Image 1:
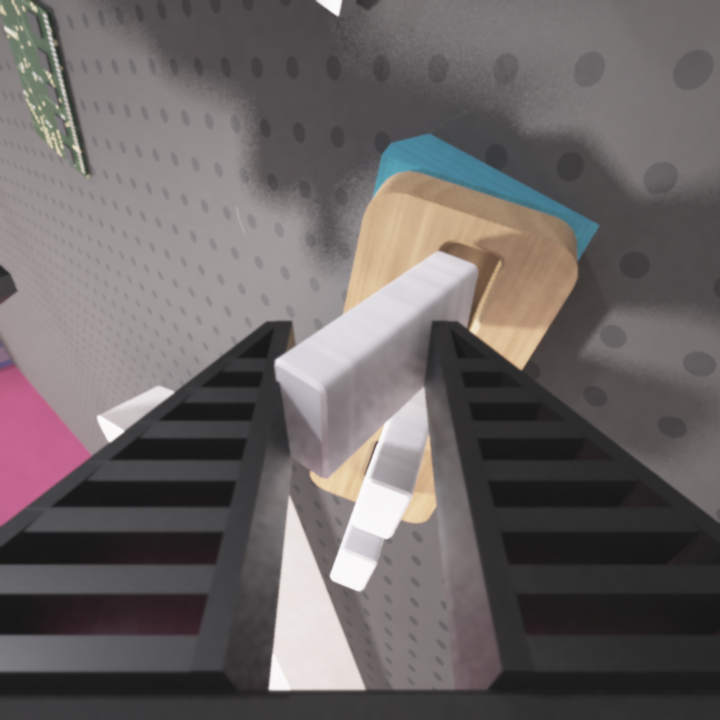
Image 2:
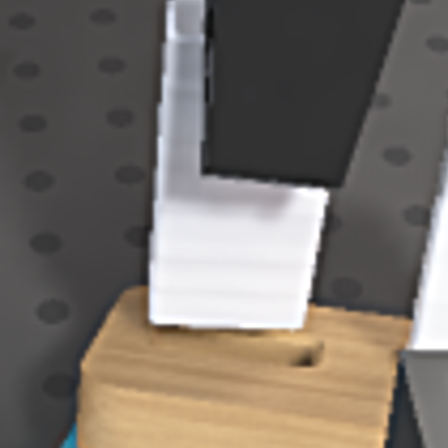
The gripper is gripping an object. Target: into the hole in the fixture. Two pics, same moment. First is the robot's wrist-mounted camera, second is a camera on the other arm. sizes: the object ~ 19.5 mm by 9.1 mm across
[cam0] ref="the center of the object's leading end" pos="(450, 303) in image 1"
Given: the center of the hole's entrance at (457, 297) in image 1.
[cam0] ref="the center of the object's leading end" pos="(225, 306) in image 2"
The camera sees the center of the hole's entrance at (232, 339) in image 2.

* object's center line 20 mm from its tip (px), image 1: (386, 355)
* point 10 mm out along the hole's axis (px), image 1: (448, 327)
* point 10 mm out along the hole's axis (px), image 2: (242, 265)
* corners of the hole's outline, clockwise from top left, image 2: (158, 315), (316, 337), (311, 366), (145, 342)
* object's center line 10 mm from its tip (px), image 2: (232, 243)
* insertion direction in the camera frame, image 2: [-0.09, 0.89, 0.44]
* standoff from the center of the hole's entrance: 5 mm
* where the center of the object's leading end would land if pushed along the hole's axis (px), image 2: (220, 341)
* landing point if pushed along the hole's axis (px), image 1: (454, 289)
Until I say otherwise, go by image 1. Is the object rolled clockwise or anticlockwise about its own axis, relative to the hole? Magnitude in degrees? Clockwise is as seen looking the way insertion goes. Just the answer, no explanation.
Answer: 11 degrees anticlockwise
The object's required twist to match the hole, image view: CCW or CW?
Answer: CW
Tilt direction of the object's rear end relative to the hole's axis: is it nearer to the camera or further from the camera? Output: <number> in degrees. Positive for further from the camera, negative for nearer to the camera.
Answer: 0
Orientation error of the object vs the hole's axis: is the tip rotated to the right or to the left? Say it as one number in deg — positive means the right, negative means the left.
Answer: 22
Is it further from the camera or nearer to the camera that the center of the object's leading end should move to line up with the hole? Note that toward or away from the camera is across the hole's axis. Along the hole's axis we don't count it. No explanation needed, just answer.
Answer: further
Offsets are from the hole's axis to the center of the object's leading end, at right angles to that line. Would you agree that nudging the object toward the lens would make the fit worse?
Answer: Yes
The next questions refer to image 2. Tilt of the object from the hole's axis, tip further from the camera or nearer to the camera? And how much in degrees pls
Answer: 22 degrees further
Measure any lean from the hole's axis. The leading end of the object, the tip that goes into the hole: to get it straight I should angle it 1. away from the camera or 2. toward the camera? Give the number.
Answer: 2
